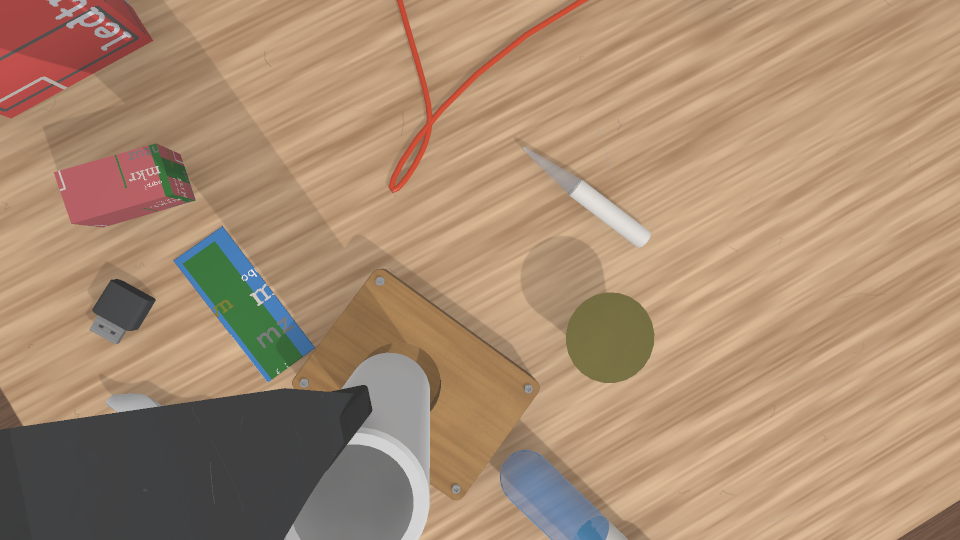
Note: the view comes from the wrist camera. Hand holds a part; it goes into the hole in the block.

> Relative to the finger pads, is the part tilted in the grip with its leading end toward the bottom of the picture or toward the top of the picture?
up

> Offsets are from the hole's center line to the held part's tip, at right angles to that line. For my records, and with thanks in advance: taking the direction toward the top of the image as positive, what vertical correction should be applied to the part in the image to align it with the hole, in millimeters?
+1.9 mm

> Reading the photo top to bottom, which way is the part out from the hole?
Toward the bottom

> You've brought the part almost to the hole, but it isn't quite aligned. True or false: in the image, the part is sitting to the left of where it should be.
True
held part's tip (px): [388, 393]
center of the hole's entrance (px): [398, 384]
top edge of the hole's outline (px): [398, 342]
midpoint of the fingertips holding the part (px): [356, 489]
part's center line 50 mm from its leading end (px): [378, 425]
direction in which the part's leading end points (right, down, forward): [-0.09, -0.01, 1.00]

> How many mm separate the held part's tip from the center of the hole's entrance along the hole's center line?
Hard to tell when looking along the axis: roughly 1 to 29 mm. A side view would help.
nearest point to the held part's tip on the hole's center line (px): [397, 389]
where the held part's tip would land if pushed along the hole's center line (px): [390, 388]
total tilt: 0.0°
